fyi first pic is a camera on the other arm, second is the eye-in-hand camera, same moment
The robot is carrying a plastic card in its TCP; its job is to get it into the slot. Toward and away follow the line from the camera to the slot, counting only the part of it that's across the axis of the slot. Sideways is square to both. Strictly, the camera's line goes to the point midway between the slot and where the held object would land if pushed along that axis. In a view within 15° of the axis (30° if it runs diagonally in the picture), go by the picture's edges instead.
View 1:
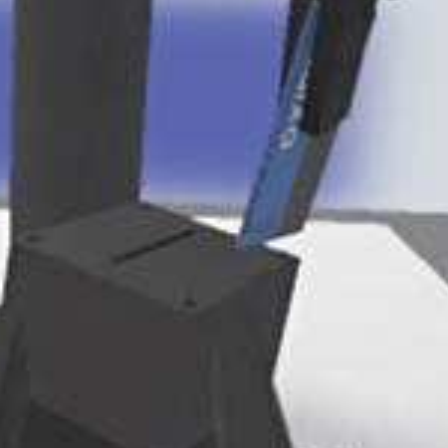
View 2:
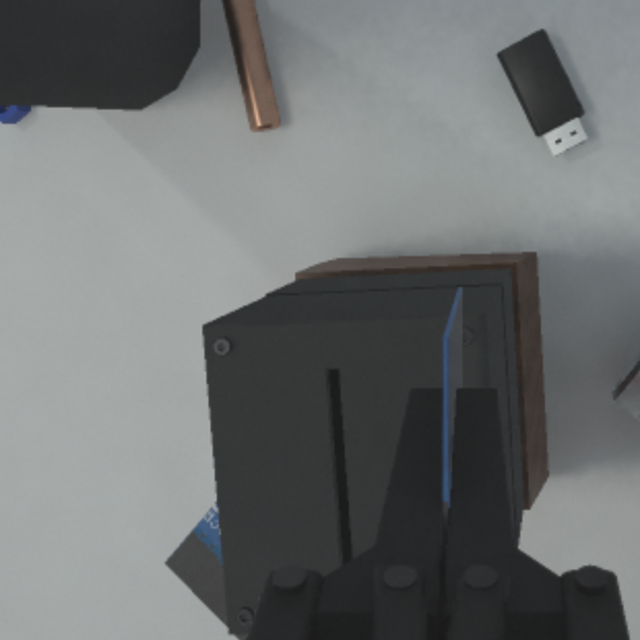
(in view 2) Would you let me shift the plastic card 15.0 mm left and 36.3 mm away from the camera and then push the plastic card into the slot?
Not yet. Swing the plastic card's tail end 3° left and 5° away from the camera, pivoting on its tip. Twist it 3° counterclockwise, as seen from its tail end. Then make that move, and slide it straight in.
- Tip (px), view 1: [269, 241]
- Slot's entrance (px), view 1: [157, 244]
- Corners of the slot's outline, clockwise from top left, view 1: [110, 260], [192, 229], [198, 231], [116, 262]
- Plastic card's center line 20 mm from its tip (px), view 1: [286, 190]
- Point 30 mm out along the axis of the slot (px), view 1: [172, 164]
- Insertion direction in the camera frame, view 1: [-0.17, 0.95, 0.26]
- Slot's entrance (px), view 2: [340, 477]
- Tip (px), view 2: [460, 398]
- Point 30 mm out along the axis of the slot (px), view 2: [309, 521]
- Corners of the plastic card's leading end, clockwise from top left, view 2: [458, 292], [462, 292], [462, 502], [459, 502]
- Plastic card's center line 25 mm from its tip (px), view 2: [457, 421]
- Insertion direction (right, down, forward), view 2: [0.09, -0.10, 0.99]
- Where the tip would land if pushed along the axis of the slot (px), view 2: [464, 390]
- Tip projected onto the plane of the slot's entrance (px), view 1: [265, 262]

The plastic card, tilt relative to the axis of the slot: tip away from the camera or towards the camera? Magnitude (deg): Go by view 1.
0°

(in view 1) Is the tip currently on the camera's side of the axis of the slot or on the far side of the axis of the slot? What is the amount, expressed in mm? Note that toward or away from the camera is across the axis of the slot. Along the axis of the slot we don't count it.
5.7 mm to the far side

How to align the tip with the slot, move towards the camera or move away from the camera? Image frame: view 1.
Towards
